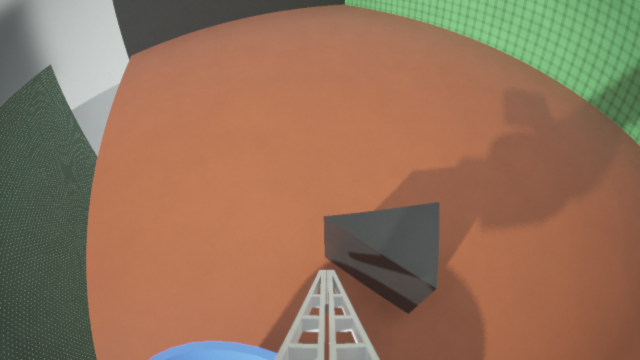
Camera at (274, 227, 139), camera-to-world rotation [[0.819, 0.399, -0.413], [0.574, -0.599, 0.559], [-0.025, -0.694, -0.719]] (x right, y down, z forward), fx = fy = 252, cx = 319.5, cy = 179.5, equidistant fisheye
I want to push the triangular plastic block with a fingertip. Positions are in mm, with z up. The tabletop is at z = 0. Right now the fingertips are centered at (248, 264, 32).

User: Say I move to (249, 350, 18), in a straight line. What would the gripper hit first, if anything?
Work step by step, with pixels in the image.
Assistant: Path of the gripper's tip: (326, 274) to (398, 181)
Height above the table: 32 mm to 18 mm
After 16 mm, a finger hits the triangular plastic block at (351, 247).
Answer: The triangular plastic block
